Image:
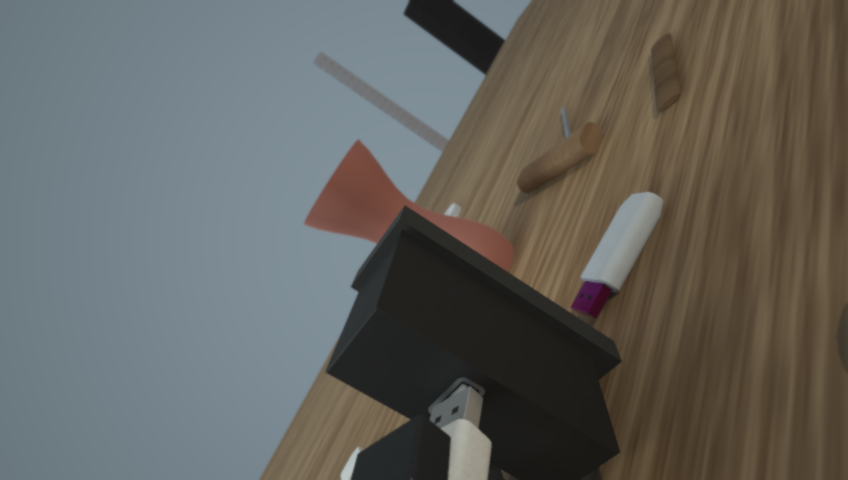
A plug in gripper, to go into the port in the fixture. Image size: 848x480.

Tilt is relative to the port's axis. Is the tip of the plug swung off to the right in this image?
Yes.

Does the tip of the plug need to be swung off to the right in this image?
No.

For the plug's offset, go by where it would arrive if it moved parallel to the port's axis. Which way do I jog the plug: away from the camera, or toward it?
away

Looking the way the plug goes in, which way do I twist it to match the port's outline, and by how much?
Counterclockwise, 11°

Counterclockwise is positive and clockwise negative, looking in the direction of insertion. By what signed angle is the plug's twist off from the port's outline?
-11°
